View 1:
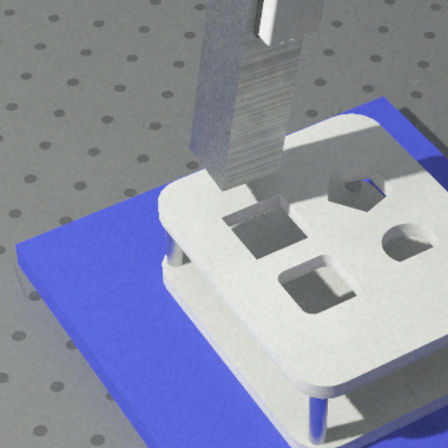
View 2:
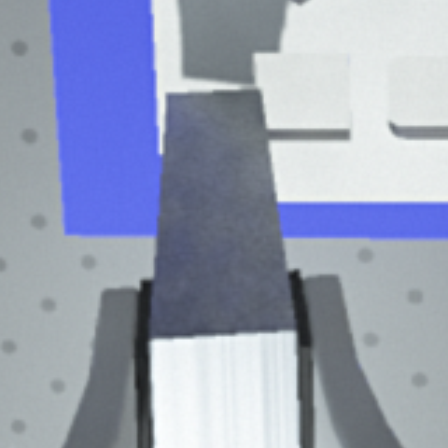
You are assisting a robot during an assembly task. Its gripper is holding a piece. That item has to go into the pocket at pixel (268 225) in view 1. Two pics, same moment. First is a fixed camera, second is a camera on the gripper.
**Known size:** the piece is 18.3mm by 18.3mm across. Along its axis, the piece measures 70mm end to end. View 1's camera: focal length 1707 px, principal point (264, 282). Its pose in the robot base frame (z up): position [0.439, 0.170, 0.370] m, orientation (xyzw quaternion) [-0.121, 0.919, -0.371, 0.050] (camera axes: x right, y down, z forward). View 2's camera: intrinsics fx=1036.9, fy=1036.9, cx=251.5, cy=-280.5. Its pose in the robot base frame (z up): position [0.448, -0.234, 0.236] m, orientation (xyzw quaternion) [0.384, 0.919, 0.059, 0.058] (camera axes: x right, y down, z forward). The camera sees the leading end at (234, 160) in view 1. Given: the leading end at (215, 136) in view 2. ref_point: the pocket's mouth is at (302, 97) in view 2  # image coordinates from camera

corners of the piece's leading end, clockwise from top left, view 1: (189, 148), (245, 129), (278, 172), (222, 192)
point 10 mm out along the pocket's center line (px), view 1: (268, 199)
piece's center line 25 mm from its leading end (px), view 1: (243, 95)
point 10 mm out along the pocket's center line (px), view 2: (301, 124)
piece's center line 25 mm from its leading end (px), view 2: (218, 207)
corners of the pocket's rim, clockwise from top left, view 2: (253, 52), (349, 52), (351, 142), (256, 141)
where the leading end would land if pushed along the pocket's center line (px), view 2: (221, 102)
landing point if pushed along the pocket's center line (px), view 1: (234, 192)
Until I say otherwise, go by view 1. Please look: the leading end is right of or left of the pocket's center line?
left
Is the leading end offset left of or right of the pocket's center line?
left
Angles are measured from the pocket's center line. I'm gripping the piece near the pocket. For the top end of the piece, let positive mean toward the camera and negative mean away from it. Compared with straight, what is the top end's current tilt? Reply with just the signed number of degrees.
4
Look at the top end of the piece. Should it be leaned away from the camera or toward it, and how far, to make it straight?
Away from the camera, 4 degrees
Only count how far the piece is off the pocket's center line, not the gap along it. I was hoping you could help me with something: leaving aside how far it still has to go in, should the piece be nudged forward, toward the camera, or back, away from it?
forward
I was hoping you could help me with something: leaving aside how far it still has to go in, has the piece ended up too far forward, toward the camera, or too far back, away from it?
back
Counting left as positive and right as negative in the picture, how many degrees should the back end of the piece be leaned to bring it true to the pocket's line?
7°
